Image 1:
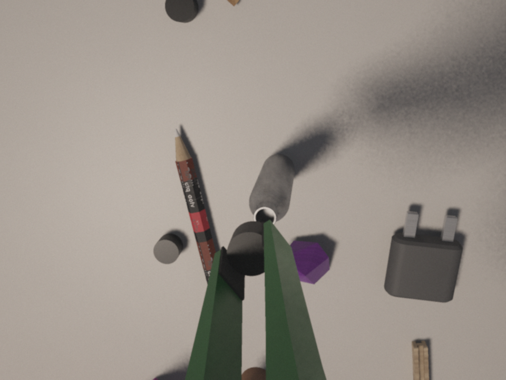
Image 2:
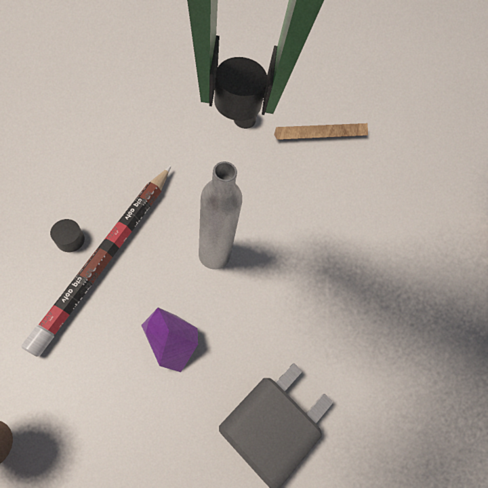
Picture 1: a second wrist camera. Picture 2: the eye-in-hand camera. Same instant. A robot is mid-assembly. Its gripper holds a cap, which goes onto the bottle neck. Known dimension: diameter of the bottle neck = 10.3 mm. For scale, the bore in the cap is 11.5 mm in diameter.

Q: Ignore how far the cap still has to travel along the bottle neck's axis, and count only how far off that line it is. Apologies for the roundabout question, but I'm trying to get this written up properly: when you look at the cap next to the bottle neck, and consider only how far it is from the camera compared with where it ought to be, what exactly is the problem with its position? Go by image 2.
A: It's too far from the camera
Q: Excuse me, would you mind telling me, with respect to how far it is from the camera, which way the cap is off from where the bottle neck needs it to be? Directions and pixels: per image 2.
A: Too far from the camera
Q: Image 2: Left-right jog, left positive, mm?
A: 1 mm
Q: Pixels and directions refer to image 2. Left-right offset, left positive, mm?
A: -1 mm
